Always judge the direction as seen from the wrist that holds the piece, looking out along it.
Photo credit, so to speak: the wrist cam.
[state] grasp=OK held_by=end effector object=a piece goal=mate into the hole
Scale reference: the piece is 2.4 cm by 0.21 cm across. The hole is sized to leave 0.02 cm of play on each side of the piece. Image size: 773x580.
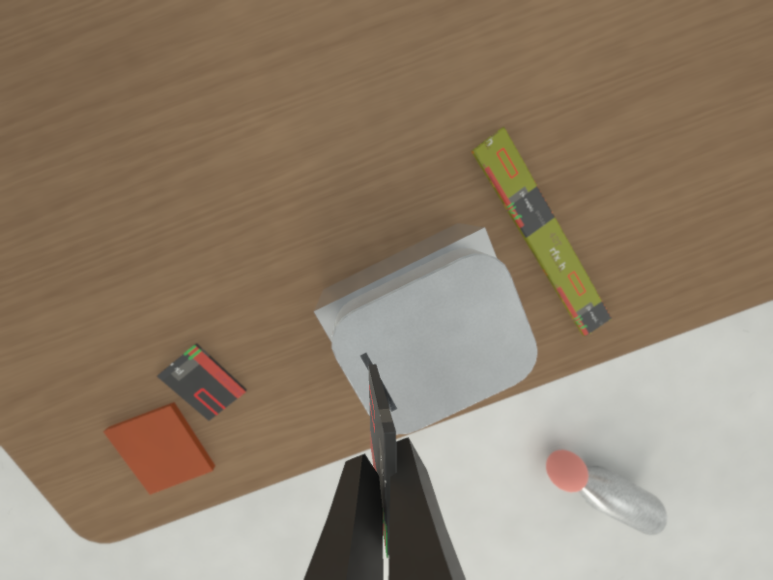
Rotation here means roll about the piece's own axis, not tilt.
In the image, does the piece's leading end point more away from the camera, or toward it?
Away
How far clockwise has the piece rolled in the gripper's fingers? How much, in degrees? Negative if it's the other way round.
25
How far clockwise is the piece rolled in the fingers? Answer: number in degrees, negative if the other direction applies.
25
